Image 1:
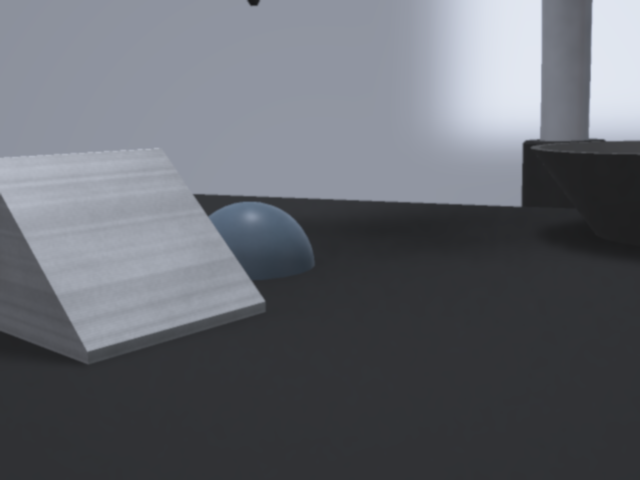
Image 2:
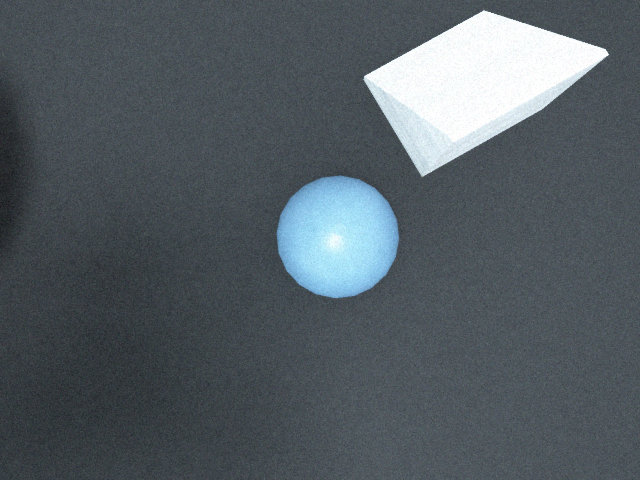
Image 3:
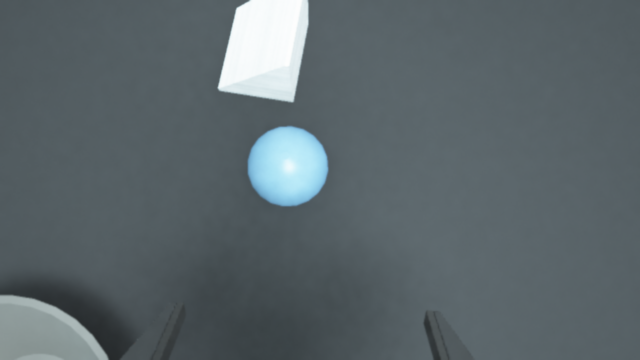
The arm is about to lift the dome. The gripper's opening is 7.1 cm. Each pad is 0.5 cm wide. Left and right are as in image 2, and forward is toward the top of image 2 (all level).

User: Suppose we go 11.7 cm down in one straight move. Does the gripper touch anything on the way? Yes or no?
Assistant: Yes
